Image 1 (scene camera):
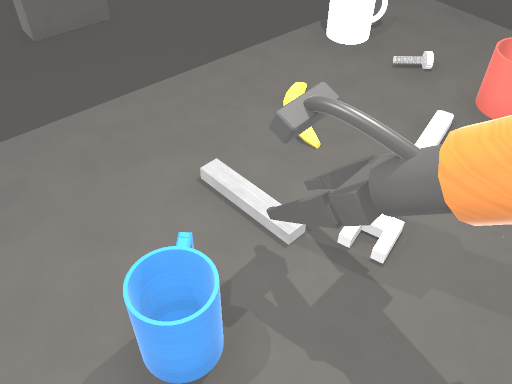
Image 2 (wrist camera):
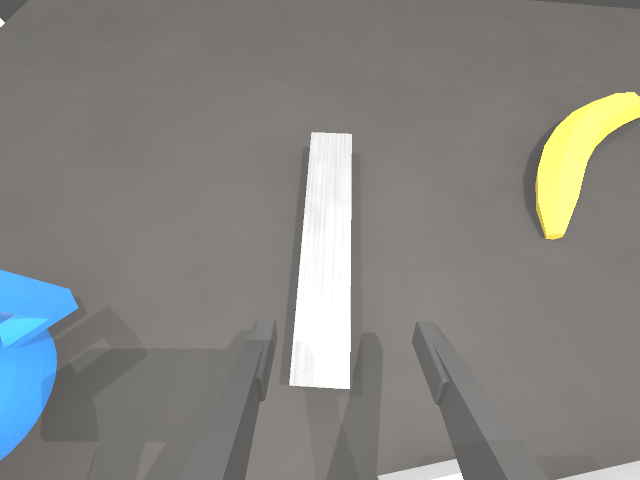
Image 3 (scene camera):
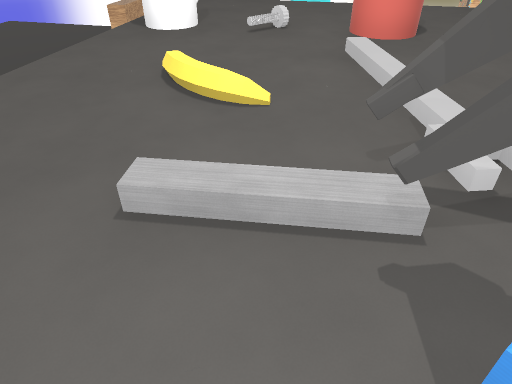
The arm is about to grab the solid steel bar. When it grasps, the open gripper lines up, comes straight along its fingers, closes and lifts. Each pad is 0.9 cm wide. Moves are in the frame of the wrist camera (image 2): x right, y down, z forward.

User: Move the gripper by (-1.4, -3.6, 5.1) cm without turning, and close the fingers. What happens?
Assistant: It's held firmly, and lifts cleanly.
